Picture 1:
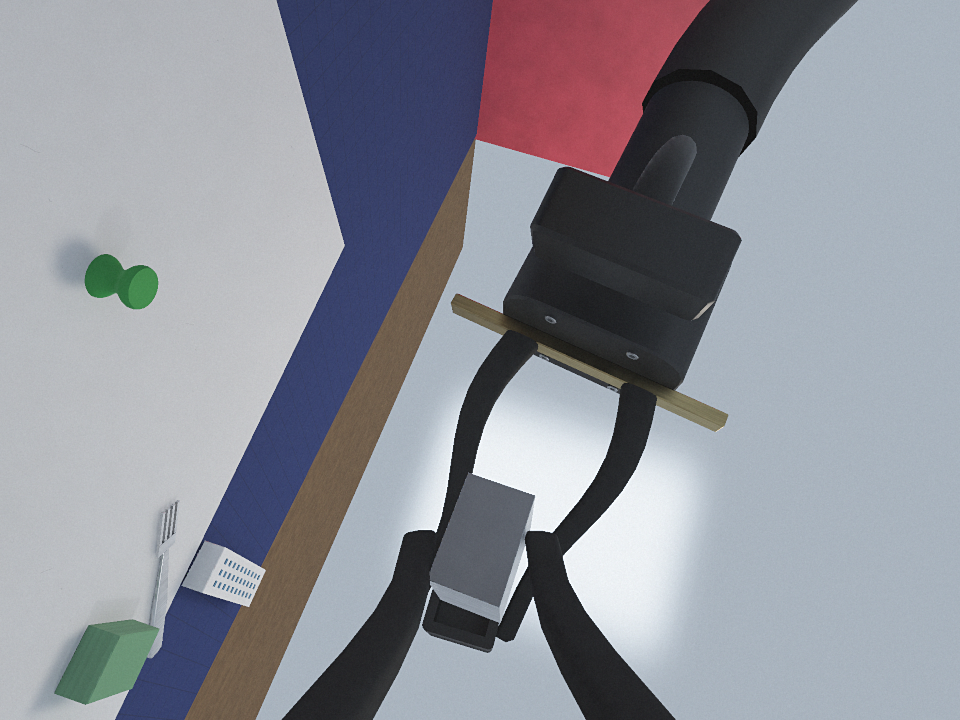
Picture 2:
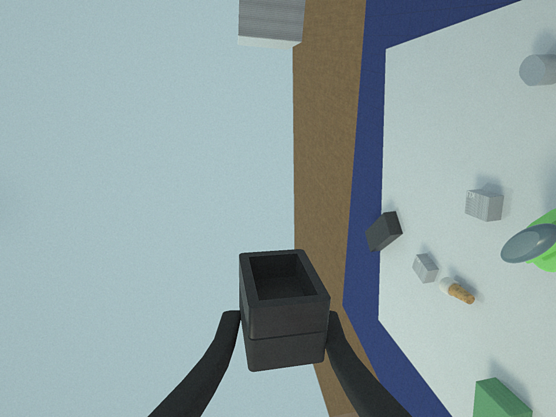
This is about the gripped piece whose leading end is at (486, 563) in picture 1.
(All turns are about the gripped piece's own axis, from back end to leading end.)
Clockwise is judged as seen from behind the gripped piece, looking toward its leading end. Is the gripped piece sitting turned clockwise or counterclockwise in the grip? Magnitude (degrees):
19.8° clockwise
